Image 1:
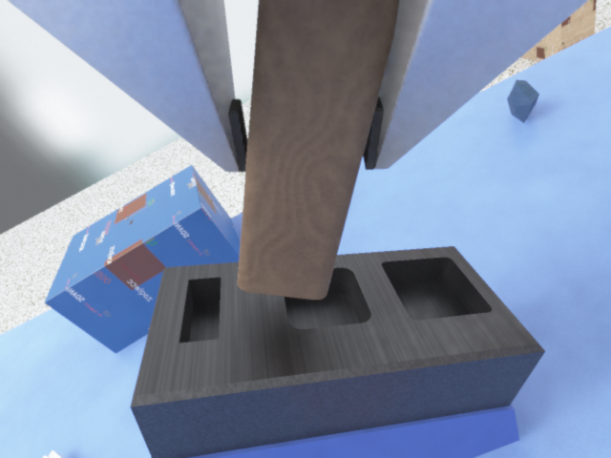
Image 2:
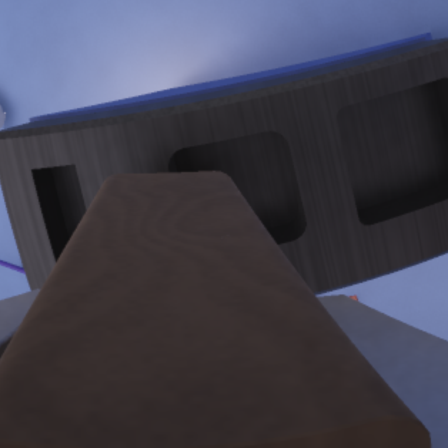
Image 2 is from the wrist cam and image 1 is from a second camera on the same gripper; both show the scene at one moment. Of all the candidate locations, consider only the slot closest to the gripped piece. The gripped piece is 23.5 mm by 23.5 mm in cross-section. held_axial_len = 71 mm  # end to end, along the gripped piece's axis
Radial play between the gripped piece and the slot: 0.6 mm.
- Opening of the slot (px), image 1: [323, 295]
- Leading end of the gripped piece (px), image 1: [284, 267]
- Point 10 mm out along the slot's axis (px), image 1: [326, 270]
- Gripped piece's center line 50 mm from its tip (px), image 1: [314, 78]
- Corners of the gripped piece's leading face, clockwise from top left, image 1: [247, 238], [323, 248], [327, 301], [235, 291]
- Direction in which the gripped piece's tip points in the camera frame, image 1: [-0.16, 0.83, 0.53]
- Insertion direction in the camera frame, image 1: [-0.04, 0.83, 0.56]
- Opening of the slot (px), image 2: [238, 197]
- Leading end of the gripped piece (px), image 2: [171, 234]
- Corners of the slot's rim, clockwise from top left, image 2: [164, 151], [284, 127], [310, 236], [192, 261]
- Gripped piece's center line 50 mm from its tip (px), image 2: [183, 392]
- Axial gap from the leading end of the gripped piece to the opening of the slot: 14 mm
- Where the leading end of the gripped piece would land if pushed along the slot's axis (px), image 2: [177, 213]
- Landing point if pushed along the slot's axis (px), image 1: [283, 301]
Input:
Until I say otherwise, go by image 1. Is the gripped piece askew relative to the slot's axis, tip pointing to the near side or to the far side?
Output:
Near side
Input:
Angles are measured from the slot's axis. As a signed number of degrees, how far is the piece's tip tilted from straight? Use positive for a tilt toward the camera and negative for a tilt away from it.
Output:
+2°
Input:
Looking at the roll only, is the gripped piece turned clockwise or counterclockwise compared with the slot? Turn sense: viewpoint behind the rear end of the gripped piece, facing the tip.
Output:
Clockwise
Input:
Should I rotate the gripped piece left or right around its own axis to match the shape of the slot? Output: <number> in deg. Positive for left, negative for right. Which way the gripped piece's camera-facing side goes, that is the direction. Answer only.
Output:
-10
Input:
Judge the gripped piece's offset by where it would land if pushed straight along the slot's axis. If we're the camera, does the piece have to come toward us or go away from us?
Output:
away from us
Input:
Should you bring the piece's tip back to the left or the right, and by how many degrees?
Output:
The right, 7°
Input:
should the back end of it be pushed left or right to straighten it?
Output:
left
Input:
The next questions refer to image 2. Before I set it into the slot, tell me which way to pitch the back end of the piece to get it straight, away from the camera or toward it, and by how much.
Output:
Away from the camera by 2°
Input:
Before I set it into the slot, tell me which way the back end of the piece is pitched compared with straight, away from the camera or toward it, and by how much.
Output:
Toward the camera by 2°
